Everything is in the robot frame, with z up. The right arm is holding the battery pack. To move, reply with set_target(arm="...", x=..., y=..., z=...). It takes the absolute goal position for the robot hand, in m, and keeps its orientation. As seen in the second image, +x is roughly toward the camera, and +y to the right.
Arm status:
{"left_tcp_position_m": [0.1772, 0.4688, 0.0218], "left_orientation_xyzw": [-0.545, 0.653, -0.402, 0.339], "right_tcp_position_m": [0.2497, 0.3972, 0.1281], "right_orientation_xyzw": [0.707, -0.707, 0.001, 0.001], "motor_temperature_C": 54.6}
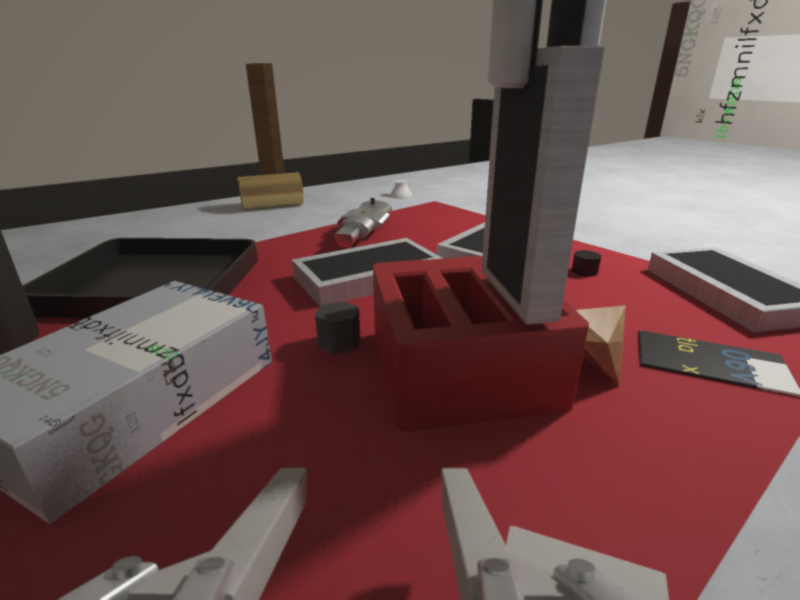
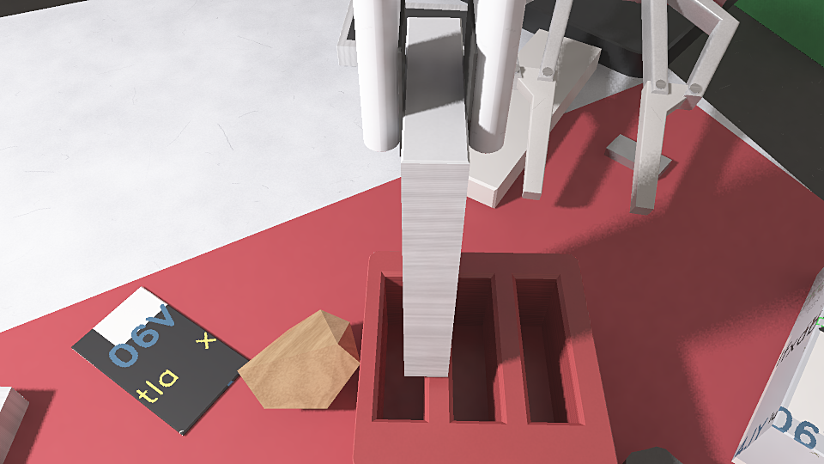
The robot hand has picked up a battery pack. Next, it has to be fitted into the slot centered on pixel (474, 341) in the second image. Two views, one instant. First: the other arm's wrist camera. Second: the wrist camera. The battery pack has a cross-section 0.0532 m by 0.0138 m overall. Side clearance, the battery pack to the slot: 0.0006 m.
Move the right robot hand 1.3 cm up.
set_target(arm="right", x=0.2497, y=0.3972, z=0.1411)

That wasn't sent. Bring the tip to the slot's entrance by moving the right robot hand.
set_target(arm="right", x=0.2613, y=0.4134, z=0.1249)
